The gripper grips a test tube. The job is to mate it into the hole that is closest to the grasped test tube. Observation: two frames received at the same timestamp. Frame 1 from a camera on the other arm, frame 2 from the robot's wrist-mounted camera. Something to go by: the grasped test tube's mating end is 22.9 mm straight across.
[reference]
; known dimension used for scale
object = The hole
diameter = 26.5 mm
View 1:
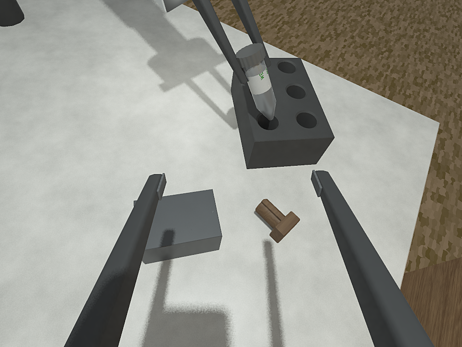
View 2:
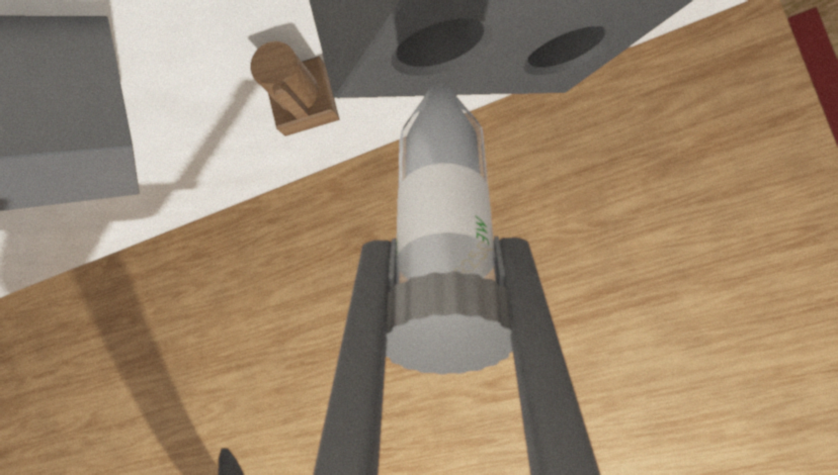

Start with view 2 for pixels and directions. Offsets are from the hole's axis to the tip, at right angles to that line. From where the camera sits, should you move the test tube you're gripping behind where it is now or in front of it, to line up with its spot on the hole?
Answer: In front
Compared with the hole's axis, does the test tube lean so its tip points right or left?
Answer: right
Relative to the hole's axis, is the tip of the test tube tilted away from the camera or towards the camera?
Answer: away
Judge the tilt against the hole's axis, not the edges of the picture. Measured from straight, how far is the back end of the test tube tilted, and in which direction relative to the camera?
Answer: 29.4°, toward the camera
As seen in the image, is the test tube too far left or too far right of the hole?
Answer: Too far left
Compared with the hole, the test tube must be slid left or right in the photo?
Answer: Right
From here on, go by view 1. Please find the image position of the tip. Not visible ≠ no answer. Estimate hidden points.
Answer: x=271, y=118
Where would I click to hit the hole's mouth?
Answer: x=268, y=120
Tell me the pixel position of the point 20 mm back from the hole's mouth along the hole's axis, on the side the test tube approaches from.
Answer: x=272, y=108
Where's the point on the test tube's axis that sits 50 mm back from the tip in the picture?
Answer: x=258, y=80
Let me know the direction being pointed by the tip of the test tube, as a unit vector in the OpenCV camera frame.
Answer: [0.36, 0.66, 0.65]
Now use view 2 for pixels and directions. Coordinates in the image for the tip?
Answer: x=440, y=89
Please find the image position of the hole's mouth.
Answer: x=442, y=49
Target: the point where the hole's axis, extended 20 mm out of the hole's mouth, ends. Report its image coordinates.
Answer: x=460, y=113
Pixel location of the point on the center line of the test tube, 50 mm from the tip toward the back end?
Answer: x=444, y=223
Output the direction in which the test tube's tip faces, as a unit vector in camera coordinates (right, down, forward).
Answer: [-0.01, -0.81, 0.59]
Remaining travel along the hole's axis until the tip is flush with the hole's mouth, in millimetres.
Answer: 10 mm
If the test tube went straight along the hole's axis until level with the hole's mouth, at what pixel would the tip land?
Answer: x=431, y=59
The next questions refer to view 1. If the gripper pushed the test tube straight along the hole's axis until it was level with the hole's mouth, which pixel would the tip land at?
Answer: x=269, y=124
